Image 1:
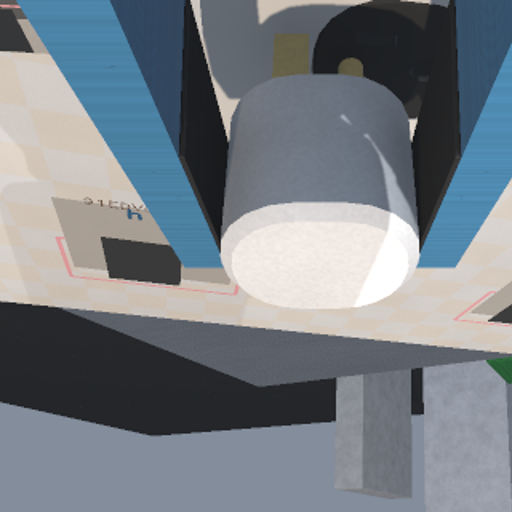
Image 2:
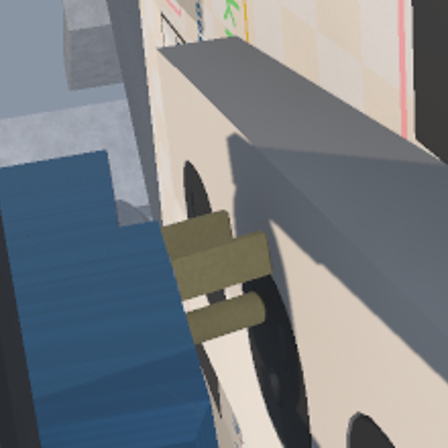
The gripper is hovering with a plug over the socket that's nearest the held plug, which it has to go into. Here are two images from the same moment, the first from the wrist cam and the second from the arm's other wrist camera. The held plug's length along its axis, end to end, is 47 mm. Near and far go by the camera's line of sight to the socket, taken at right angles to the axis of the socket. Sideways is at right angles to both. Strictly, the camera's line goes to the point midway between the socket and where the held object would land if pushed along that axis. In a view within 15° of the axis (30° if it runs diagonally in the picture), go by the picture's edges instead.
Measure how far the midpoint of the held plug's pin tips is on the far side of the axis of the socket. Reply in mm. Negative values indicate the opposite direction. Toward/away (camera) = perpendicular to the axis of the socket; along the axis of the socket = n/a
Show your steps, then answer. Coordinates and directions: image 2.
Image 2: leading end at (253, 270), socket at (272, 355)
Image 1: leading end at (320, 67), socket at (396, 67)
Let g be the gap along the axis, d the offset away from image 2's camera, and s the offset downward in image 2
s ≈ -12.8 mm
In image 2 it looks -0.5 mm out along the axis: 0.97 g + 0.23 d + 0.01 s = -0.5
In image 1 it looks -0.9 mm out along the axis: 0.75 g + 0.62 d - 0.21 s = -0.9
Solving: g = 1.4 mm, d = -7.5 mm
=> -7.5
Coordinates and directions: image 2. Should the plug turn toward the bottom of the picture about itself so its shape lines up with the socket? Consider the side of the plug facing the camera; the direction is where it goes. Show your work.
Across its leading end, its midline runs from (245, 220) to (262, 320)
Matched to the socket, that would run from (247, 222) to (259, 317)
So it's rolled about 6° toward the top of the picture
=> yes
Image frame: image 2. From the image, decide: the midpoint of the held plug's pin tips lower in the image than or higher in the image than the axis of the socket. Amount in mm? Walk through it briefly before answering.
Leading end at (253, 270), socket at (272, 355)
Gap along the axis ≈ 1.4 mm
Pushed straight in, it lands at (261, 268)
Its miss has a component of 87.4 px toward the top of the picture
Scale that way ≈ 6.82 px/mm
Offset = 87.4 / 6.82 = 12.8 mm
=> 12.8 mm higher
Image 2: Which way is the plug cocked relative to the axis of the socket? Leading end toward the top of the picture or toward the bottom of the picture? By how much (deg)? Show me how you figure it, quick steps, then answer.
Leading end at (253, 270)
10 mm back along its center line: (198, 287)
If it were straight, that would be at (193, 281)
The difference has a component of 7.2 px toward the bottom of the picture
At about 6.81 px/mm, that's 7.2 / 6.81 = 1.1 mm
Its rear end leans asin(1.1 / 10) = 6° that way, so its leading end points toward the top of the picture
=> 6° up
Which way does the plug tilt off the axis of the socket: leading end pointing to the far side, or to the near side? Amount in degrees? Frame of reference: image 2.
9° to the far side
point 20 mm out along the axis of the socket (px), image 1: (397, 158)
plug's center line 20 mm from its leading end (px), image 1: (320, 144)
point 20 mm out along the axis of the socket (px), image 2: (153, 379)
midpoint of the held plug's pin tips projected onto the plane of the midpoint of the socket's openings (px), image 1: (320, 61)
